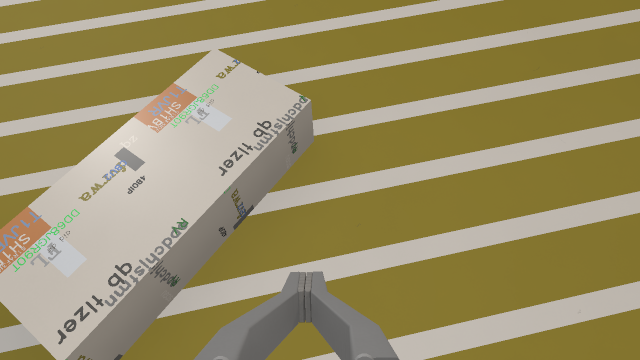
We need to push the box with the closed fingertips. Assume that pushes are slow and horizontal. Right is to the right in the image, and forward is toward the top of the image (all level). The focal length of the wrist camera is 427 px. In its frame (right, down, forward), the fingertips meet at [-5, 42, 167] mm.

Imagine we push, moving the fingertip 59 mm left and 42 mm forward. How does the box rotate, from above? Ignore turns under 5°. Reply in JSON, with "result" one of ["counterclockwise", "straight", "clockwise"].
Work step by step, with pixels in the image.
The push goes from [306, 286] to [175, 195].
In the image, it goes mostly left.
The center of mass is at [166, 191]. Projected to the push's height, it's at [157, 178].
The push's line passes through the center of mass.
Pushing left, through the center of mass, slides it with almost no turn.
Answer: {"result": "straight"}
